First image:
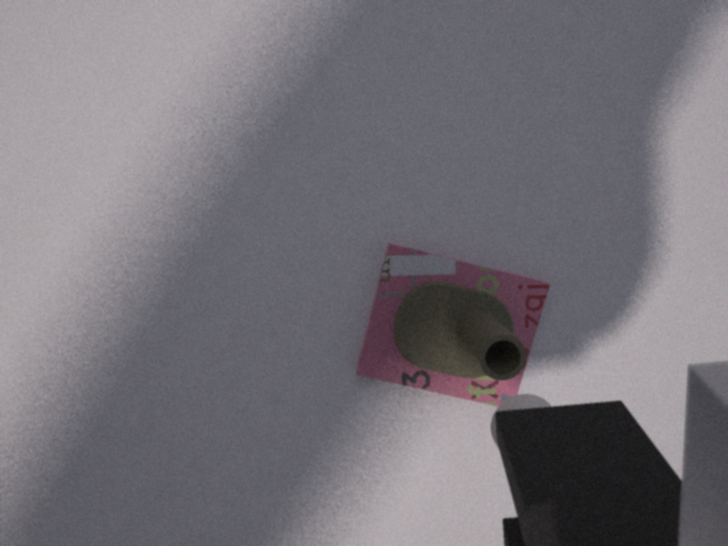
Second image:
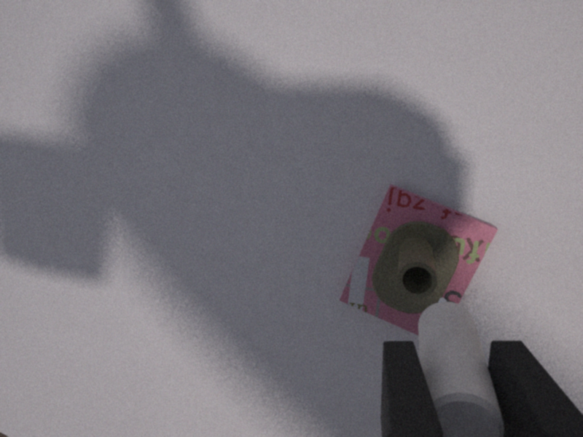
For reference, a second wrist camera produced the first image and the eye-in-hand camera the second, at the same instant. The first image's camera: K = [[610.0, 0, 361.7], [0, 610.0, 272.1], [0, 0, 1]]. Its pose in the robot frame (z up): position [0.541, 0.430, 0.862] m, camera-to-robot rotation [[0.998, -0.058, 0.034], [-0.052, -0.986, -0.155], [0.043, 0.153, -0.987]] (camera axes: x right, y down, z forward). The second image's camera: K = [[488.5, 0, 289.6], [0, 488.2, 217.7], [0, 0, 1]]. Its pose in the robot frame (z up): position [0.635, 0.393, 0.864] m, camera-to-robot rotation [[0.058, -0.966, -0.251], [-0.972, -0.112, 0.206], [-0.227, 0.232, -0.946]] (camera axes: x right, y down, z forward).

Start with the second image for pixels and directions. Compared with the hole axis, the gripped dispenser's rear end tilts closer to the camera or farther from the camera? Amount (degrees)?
1 degree farther
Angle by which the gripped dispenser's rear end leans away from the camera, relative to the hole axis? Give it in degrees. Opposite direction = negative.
1
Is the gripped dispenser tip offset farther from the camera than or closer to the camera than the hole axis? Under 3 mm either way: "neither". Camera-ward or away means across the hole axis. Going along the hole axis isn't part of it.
Farther
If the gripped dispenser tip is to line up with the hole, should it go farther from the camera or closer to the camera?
Closer
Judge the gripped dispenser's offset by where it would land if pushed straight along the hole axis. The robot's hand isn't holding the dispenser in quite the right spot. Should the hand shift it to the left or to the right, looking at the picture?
It should shift it to the left.
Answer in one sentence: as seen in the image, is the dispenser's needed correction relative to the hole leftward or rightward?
Its needed correction is leftward.
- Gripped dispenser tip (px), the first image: (503, 397)
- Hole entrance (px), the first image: (502, 357)
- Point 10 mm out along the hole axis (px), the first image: (514, 370)
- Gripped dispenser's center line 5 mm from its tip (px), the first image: (509, 405)
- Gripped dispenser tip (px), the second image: (442, 300)
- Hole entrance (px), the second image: (417, 280)
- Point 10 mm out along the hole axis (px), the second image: (417, 292)
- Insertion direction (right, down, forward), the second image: [0.23, -0.23, 0.95]
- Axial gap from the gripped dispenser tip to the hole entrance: 8 mm
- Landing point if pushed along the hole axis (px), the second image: (440, 290)
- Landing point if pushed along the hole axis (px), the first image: (495, 385)
